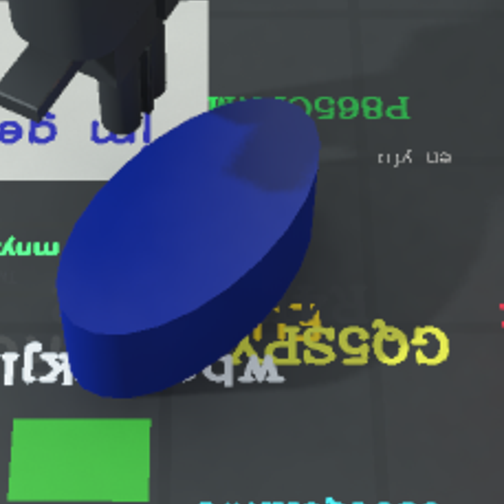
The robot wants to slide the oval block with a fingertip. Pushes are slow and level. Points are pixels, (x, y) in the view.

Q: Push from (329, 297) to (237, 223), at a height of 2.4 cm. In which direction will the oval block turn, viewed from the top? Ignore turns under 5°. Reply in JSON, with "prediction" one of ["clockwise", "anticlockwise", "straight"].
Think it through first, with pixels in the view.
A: In the view, it goes mostly left.
The center of mass is at (192, 246). Projected to the push's height, it's at (191, 233).
The push's line passes above the center of mass.
Pushing left, above the center of mass, turns it counterclockwise.
Answer: {"prediction": "anticlockwise"}
